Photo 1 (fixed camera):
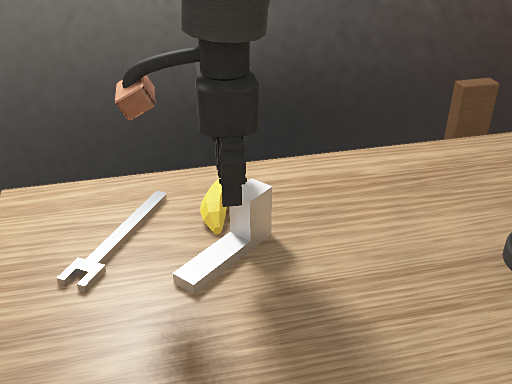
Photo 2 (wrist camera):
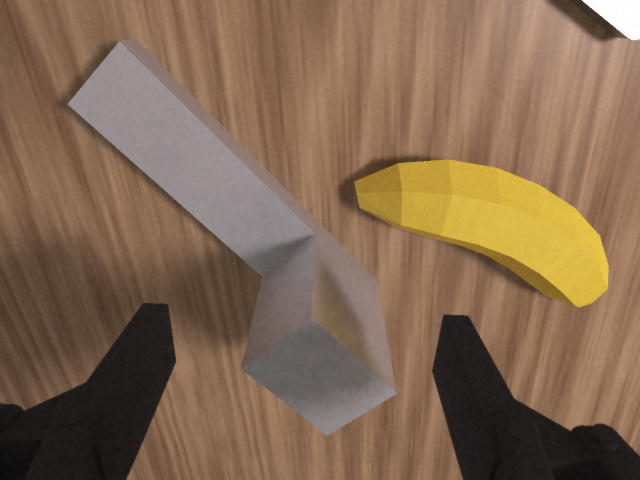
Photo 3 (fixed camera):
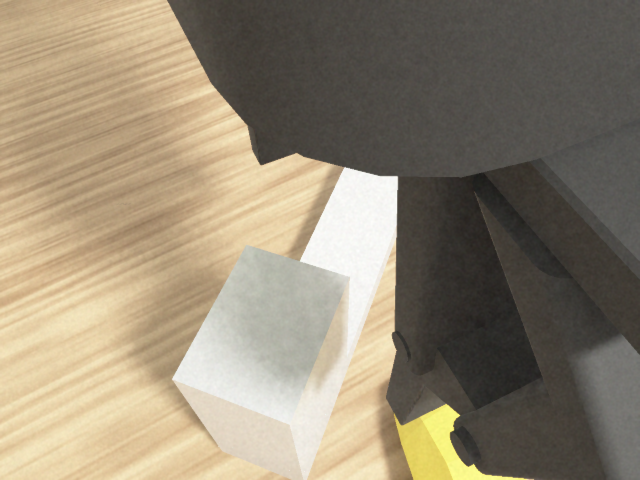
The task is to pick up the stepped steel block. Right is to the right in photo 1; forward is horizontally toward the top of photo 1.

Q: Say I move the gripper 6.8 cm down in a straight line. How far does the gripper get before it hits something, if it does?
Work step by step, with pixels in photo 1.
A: Path of the gripper's tip: [228, 185] to [229, 236]
Height above the table: 7.6 cm to 0.8 cm
After 5.0 cm, a finger hits the banana at [218, 204].
Answer: About 5.0 cm
